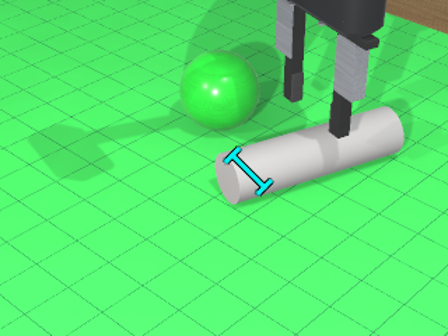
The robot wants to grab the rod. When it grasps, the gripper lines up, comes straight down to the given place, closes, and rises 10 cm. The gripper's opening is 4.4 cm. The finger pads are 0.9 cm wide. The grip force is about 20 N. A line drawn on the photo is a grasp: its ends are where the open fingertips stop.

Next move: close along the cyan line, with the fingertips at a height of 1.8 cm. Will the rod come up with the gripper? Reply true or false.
true
